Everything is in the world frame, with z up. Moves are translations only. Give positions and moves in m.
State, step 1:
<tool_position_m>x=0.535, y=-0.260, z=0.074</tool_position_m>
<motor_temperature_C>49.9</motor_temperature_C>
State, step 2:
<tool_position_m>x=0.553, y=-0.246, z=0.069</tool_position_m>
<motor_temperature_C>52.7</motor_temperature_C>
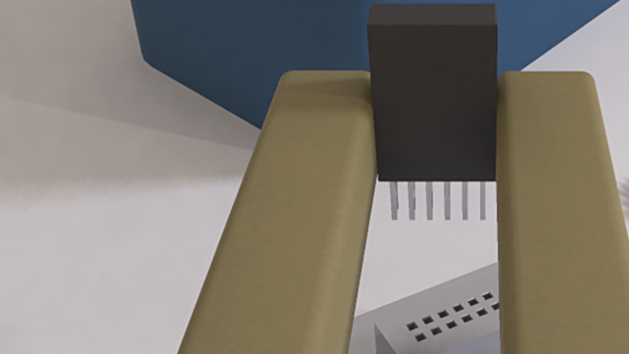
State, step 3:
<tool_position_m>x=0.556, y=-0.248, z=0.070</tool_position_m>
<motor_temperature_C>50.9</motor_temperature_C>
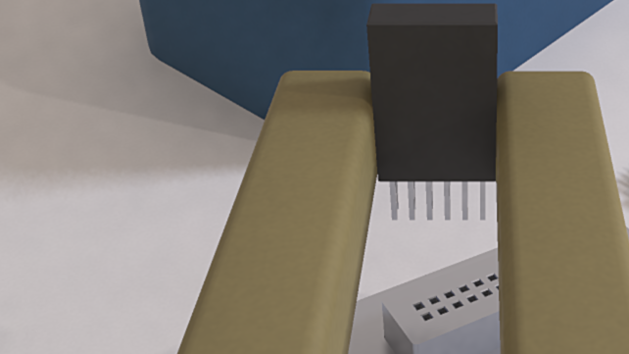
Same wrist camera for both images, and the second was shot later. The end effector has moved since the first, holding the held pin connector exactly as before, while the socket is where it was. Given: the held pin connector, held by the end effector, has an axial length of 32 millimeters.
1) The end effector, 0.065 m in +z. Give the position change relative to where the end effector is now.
x=0.000, y=0.000, z=0.065

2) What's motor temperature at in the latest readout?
50.9 C
